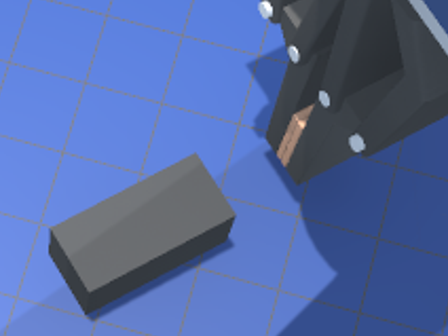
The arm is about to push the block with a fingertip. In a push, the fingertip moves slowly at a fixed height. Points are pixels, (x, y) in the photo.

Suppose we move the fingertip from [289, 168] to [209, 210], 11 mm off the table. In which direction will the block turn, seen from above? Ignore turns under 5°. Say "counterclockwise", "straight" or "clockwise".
straight
